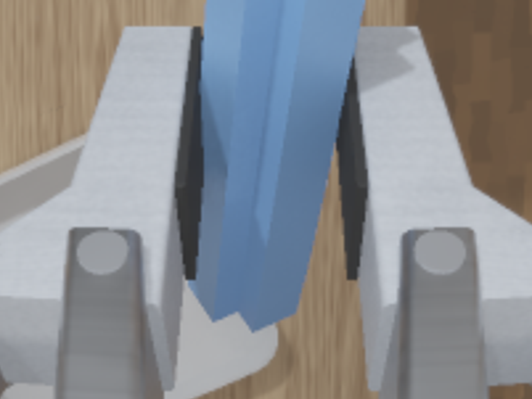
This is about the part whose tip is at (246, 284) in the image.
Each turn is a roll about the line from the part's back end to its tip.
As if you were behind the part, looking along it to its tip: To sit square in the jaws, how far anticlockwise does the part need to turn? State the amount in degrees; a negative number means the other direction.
-31.9
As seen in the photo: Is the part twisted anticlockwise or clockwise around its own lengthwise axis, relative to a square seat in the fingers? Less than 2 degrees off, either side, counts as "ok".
Anticlockwise
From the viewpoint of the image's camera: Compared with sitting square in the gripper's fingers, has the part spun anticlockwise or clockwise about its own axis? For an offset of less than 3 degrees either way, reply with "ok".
Anticlockwise
